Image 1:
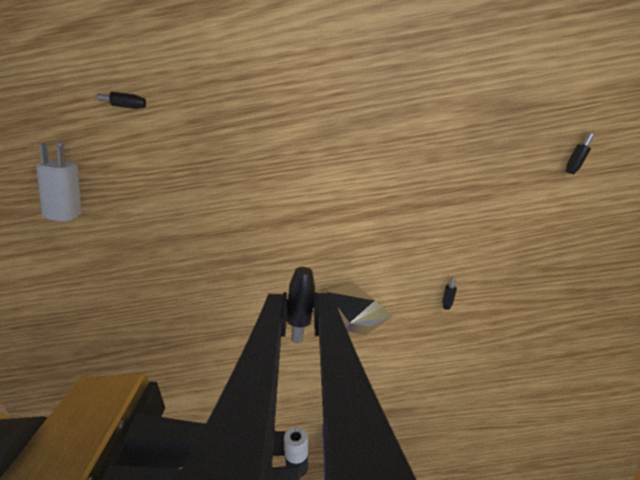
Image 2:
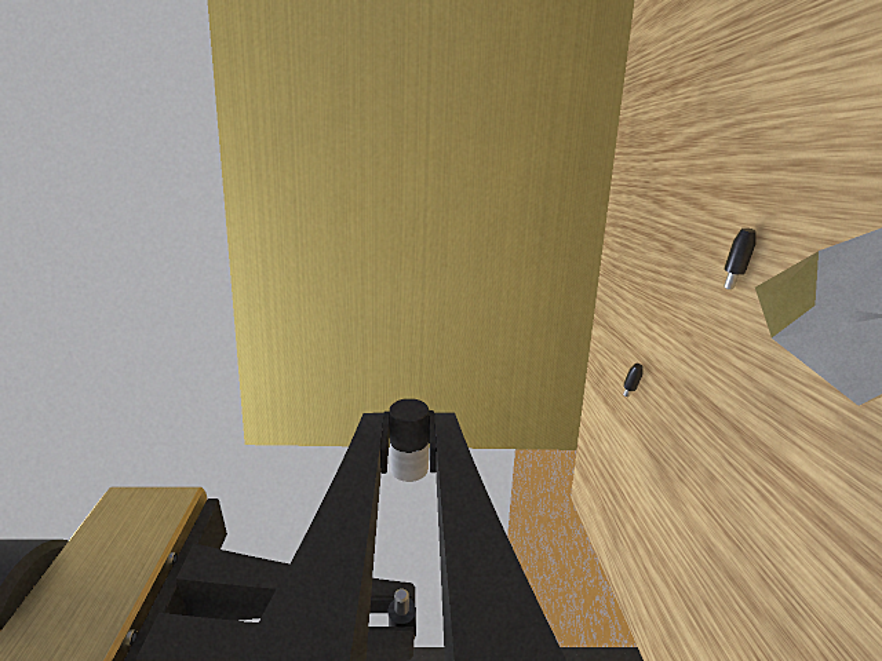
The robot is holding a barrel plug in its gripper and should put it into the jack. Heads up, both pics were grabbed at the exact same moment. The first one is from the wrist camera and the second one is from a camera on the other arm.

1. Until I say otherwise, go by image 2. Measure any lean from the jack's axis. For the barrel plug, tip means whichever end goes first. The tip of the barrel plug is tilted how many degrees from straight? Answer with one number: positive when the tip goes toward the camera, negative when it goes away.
+6°
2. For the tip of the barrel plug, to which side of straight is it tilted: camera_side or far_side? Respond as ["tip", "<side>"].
["tip", "camera_side"]
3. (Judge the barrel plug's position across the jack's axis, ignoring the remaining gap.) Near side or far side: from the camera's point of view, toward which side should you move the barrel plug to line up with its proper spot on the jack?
Near side
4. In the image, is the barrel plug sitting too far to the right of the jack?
No
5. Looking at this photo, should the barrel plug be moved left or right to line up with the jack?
It should be moved right.
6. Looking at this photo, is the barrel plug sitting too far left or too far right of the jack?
It's sitting too far left.
